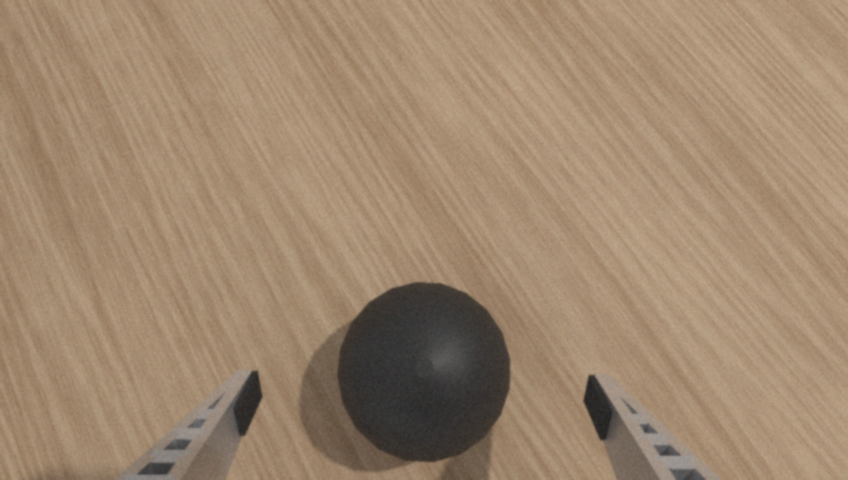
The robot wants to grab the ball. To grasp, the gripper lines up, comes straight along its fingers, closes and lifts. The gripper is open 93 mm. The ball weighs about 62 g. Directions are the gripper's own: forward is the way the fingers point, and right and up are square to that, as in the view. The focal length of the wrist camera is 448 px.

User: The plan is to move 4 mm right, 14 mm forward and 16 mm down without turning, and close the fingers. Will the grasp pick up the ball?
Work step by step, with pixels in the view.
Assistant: Open fingertips: (294, 391) and (576, 395)
Their height above the table: 32 mm
Way in: clear.
The fingers overlap it by 22 mm from their tips.
Width at the pads: 55 mm
Once gripped, the pads press on it about 20° from head-on.
Weight: about 62 g
Center of mass: (424, 367)
The pads can hold that.
Answer: Yes
